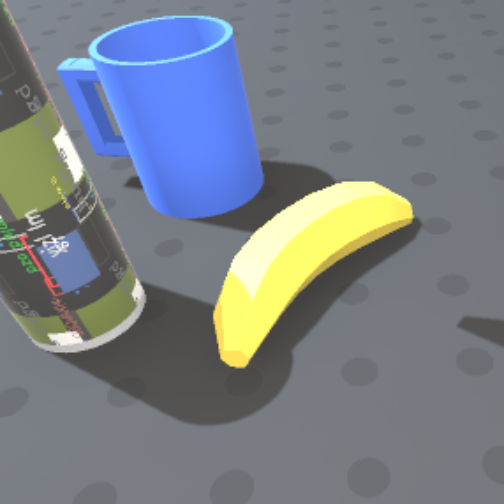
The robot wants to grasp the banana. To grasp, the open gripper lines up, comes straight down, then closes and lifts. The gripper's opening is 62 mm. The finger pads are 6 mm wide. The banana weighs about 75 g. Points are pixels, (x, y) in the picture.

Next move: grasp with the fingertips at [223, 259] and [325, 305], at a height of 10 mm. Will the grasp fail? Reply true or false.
false
